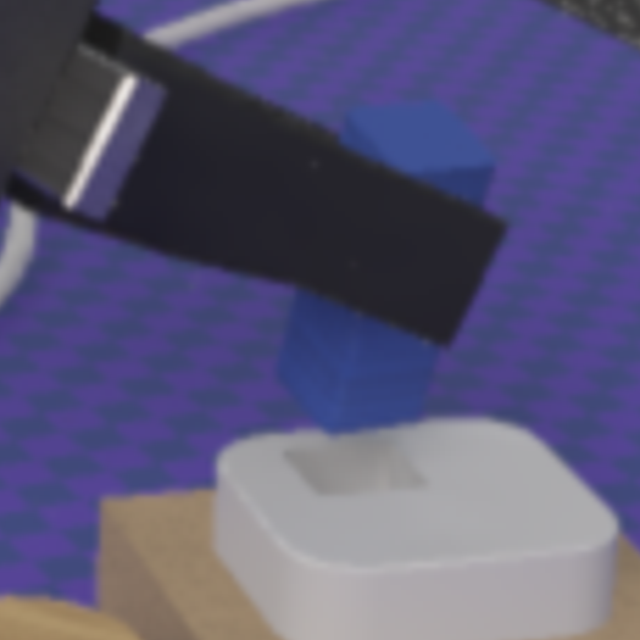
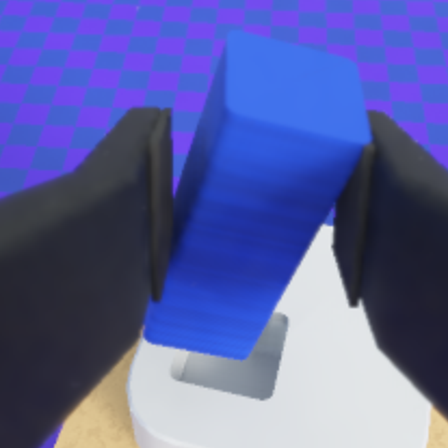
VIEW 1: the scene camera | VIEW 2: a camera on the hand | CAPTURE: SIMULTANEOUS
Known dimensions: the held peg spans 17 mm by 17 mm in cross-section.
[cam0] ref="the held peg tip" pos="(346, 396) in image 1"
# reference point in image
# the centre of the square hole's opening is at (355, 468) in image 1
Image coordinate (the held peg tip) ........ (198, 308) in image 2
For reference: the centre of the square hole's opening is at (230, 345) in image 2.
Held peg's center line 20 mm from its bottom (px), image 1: (378, 284)
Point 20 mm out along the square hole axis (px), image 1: (363, 340)
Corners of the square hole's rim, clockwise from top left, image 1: (279, 450), (390, 440), (432, 487), (318, 497)
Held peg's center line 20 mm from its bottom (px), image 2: (234, 226)
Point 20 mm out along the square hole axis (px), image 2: (233, 274)
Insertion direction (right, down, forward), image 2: [0.01, 0.65, 0.76]
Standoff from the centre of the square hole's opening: 9.2 mm
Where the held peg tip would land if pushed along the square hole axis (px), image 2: (199, 338)
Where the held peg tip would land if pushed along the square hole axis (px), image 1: (342, 454)
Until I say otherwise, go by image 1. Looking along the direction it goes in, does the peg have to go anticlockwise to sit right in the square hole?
No
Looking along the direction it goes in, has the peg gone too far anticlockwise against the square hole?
Yes
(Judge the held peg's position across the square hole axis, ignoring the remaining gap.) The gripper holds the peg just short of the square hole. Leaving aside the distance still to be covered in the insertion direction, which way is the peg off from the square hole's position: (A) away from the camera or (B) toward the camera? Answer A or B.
A
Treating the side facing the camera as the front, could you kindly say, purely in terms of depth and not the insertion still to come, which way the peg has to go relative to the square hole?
Toward the front
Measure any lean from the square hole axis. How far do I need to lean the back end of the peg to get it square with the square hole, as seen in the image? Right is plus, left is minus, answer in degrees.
-10.7°
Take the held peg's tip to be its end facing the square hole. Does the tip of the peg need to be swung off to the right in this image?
Yes.
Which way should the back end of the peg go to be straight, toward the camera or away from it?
Away from the camera, by 11.5°.
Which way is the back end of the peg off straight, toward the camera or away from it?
Toward the camera, by 11.5°.
